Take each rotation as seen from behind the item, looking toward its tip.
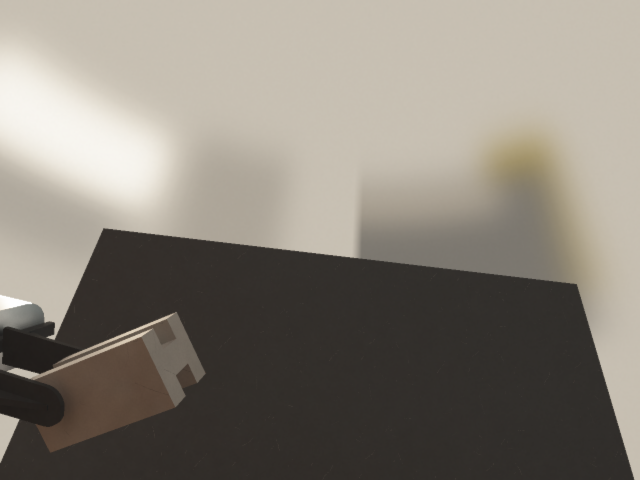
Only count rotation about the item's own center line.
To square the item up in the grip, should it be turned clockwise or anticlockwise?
Anticlockwise
